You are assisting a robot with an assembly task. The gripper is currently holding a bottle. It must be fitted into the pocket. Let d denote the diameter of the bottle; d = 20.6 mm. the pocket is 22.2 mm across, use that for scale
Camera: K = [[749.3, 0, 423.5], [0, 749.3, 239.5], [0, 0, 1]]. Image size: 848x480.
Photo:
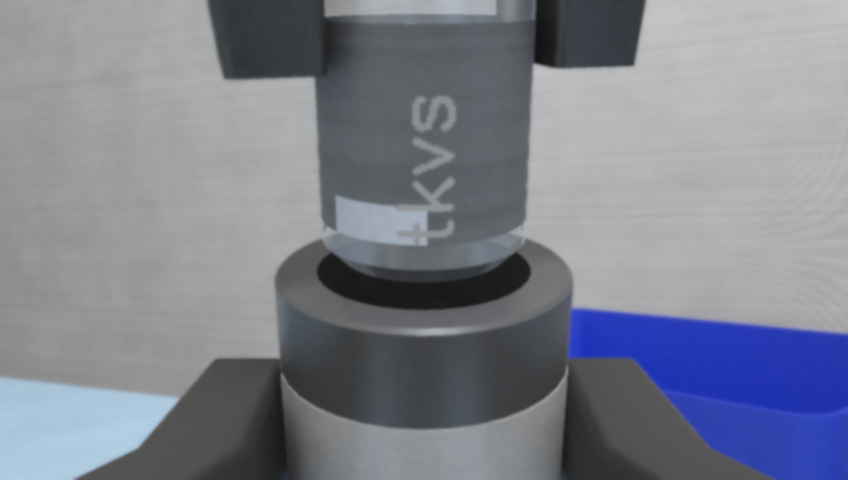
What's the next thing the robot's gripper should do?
It's lined up and straight, so push it straight in.
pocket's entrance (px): x=423, y=266
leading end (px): x=423, y=252
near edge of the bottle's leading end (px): x=423, y=282
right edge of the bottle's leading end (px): x=503, y=252
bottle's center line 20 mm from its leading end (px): x=423, y=53
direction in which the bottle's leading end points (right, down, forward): [0.00, 0.95, 0.32]
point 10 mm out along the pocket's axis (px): x=423, y=172
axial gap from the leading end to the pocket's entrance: 1.6 mm
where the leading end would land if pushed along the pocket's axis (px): x=423, y=266
